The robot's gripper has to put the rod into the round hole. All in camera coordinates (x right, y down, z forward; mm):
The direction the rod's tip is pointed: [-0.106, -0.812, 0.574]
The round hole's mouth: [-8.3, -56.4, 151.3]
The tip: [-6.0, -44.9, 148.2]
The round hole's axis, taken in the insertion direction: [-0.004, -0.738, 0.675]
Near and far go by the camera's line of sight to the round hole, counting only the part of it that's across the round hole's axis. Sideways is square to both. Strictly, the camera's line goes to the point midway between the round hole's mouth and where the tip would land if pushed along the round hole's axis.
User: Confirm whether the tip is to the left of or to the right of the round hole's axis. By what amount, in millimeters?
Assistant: 3 mm right

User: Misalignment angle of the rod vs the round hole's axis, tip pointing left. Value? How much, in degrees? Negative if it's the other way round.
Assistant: 6

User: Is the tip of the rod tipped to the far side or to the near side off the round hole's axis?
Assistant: Near side

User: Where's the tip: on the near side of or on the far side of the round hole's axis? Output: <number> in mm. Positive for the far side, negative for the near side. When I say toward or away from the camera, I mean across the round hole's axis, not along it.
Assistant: 5
